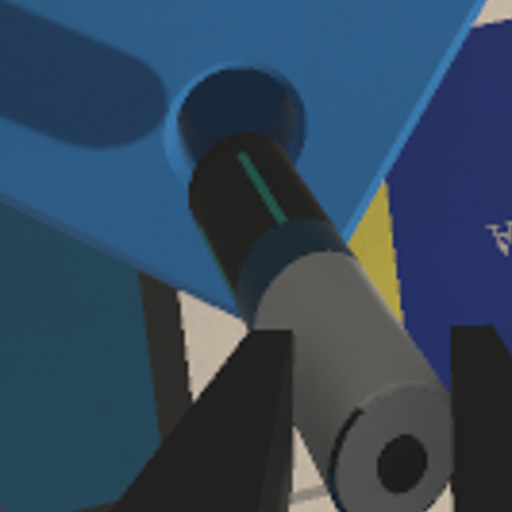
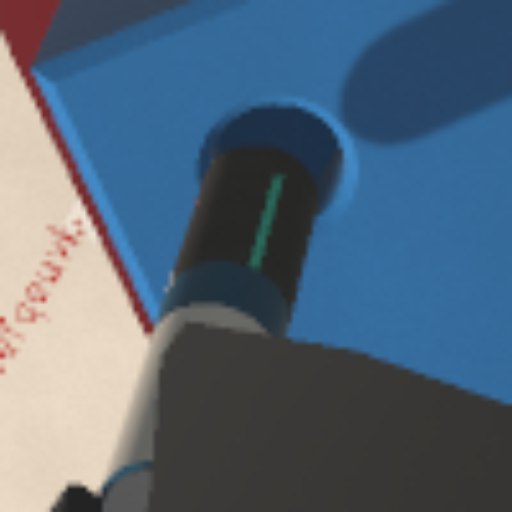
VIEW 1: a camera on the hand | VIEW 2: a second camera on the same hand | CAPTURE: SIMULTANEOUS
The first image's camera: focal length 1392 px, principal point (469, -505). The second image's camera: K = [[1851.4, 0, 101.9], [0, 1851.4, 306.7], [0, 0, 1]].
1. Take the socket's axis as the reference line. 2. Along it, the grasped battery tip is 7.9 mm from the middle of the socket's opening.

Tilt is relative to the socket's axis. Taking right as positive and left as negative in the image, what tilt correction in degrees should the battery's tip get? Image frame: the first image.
14°
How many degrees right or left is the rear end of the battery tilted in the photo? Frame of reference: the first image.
14° right.
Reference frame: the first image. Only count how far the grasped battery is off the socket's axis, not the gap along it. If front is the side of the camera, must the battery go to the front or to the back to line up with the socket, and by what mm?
To the front, 1.7 mm.
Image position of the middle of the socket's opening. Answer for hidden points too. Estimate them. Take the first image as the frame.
(235, 131)
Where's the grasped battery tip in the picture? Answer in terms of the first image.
(238, 183)
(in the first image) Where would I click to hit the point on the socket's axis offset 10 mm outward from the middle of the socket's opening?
(238, 177)
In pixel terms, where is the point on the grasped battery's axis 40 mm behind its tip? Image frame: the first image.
(379, 424)
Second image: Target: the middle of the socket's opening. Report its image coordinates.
(277, 171)
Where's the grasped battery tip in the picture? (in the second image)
(260, 193)
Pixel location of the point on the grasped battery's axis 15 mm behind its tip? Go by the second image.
(233, 288)
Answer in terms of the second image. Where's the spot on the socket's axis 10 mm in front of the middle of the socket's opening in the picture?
(276, 211)
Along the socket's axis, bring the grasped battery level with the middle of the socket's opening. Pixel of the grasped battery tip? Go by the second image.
(262, 162)
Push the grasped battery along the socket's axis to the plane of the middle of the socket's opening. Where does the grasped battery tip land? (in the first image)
(236, 146)
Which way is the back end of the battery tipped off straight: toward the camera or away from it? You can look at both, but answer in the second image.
The back end is tipped away from the camera.
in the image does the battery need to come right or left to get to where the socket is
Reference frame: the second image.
right
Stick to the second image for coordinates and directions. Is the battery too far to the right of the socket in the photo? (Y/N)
N
